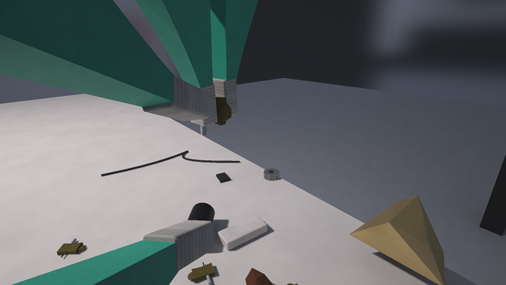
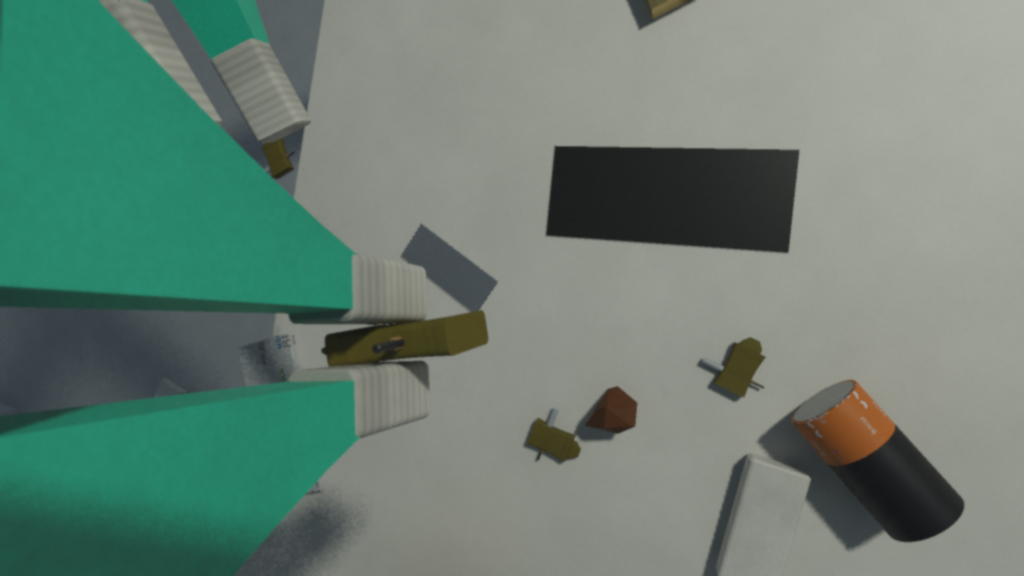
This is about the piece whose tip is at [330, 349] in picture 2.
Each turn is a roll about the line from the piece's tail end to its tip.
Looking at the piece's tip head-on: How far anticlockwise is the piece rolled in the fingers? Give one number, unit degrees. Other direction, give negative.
-6.3
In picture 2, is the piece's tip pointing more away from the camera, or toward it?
Away
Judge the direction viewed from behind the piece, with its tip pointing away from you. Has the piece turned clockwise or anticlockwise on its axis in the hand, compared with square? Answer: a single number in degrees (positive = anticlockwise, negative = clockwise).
6.3
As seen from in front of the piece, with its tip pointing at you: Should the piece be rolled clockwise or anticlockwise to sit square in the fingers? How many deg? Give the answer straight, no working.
6.3° anticlockwise
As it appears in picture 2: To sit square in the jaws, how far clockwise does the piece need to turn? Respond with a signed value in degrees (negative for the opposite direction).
6.3
